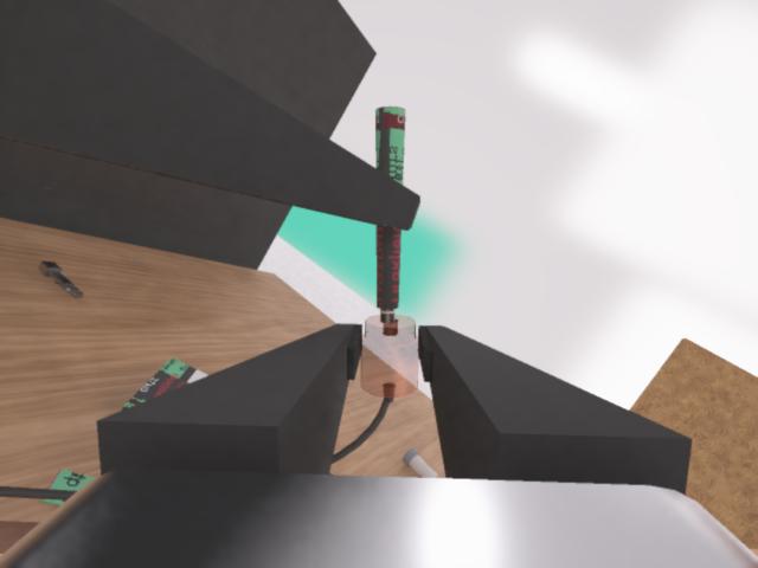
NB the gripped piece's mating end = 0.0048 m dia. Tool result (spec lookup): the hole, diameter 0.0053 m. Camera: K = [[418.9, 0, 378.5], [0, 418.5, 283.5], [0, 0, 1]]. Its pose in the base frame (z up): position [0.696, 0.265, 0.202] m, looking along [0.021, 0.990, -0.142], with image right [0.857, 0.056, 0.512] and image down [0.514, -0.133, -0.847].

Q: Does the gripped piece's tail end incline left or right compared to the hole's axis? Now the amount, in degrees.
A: 0°

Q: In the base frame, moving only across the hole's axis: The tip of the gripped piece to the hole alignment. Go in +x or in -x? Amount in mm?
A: +x, 0.4 mm

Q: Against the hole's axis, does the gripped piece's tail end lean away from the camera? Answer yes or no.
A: yes

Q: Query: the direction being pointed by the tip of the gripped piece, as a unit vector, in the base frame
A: [0.50, 0.01, -0.87]

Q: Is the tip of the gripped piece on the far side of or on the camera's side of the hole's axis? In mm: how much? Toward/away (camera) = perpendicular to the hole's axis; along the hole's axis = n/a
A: camera's side, 9.0 mm

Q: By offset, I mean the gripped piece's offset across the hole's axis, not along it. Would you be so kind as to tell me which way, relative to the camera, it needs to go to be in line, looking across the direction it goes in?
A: Away from the camera

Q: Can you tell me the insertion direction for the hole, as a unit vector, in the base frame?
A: [0.50, 0.06, -0.87]

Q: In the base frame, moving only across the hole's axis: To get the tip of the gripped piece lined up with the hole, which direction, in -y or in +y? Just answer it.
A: +y

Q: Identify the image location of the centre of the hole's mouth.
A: (390, 320)

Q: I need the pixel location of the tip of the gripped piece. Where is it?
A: (387, 321)

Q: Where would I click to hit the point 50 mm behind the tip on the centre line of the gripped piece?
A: (389, 166)

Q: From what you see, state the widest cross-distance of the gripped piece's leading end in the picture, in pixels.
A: 14 px

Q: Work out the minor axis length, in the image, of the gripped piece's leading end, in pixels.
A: 3 px

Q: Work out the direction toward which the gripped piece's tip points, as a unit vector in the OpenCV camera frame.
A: [-0.01, 0.99, 0.15]

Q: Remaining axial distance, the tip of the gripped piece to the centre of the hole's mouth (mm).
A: 2.1 mm

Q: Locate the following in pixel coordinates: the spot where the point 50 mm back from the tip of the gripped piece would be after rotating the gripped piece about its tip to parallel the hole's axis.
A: (390, 165)

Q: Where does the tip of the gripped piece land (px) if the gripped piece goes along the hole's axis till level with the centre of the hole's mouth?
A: (387, 327)
